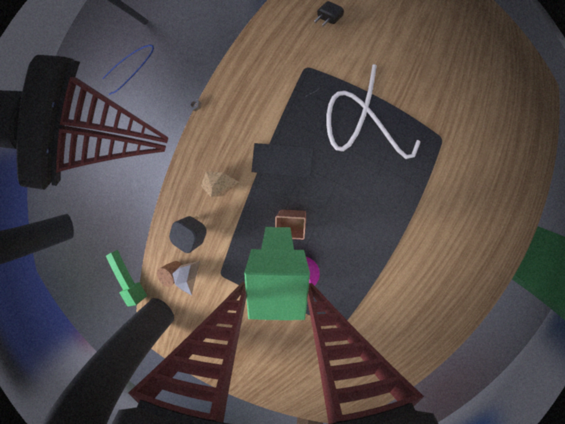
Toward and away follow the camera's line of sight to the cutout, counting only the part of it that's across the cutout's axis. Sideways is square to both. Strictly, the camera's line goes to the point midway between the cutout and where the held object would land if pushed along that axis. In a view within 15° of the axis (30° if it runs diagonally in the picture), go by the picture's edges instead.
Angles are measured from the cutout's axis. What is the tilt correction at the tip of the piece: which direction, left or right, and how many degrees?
Right, 9°

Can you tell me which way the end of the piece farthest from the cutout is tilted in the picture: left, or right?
Right

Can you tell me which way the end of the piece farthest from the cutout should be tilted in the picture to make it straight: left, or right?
Left

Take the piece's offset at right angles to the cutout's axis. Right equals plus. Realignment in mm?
10 mm

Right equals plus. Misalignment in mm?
-10 mm

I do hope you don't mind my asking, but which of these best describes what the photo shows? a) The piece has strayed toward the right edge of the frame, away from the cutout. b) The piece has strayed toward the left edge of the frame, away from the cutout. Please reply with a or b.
b

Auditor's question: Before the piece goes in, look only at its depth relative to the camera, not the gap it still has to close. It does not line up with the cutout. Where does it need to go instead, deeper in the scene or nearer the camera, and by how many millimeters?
Nearer the camera, 13 mm

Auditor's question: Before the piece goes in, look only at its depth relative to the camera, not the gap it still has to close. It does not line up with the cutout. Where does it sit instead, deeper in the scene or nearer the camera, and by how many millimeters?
Deeper in the scene, 13 mm

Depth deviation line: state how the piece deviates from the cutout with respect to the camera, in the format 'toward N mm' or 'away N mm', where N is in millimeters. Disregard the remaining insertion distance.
away 13 mm
